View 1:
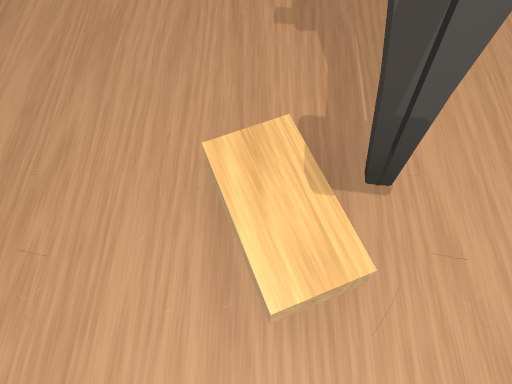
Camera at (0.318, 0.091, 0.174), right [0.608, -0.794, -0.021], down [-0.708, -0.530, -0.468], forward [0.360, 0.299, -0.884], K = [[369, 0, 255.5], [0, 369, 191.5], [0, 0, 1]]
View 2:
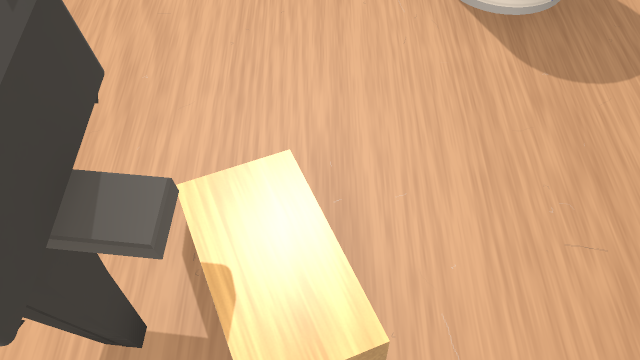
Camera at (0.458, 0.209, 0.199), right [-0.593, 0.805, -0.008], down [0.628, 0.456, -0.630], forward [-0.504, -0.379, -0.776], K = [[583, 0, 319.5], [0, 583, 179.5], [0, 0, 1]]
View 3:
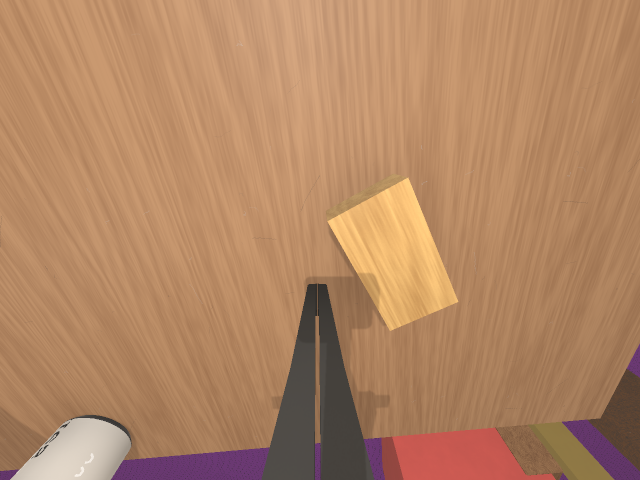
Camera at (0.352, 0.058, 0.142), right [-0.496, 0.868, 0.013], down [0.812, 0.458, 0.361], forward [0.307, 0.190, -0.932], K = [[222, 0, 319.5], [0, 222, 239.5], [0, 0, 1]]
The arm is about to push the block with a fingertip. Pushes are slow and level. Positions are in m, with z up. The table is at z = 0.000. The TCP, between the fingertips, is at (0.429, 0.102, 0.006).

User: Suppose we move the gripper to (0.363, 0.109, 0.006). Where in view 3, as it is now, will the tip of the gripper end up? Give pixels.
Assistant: (379, 212)

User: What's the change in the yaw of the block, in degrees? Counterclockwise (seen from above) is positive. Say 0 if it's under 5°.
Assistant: -40

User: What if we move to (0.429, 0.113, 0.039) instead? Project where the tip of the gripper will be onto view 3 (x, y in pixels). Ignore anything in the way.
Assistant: (333, 326)

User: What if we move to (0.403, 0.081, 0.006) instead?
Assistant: (309, 243)
